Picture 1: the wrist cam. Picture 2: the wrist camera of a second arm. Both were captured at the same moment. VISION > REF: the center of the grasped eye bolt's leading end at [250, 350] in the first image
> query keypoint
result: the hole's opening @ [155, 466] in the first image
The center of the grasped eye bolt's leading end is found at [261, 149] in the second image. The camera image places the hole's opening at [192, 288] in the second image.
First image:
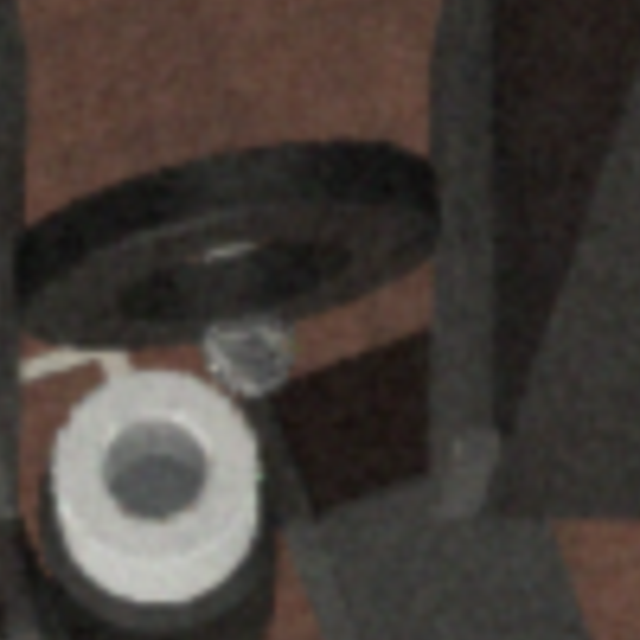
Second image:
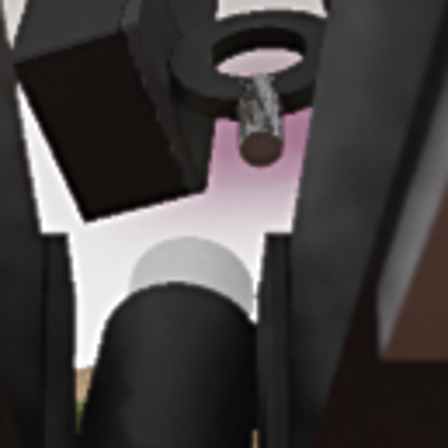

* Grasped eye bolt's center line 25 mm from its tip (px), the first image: [219, 215]
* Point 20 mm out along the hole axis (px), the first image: [147, 369]
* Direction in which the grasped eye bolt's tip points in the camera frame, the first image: [0.07, 0.25, 0.97]
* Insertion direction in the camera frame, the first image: [0.00, 0.30, 0.95]
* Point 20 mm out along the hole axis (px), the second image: [209, 182]
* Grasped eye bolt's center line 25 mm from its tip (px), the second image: [258, 37]
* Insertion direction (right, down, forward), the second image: [-0.10, 0.61, -0.79]
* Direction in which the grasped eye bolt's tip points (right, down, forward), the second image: [-0.03, 0.63, -0.78]
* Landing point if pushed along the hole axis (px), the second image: [245, 273]
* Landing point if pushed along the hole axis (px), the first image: [247, 469]

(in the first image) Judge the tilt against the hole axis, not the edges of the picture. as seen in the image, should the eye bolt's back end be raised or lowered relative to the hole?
it should be raised.

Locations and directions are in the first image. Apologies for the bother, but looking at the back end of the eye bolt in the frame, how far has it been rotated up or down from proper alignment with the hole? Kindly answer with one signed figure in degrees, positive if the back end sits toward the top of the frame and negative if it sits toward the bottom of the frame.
-3°

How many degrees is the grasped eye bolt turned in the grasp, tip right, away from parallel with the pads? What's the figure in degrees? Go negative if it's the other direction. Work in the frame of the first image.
4
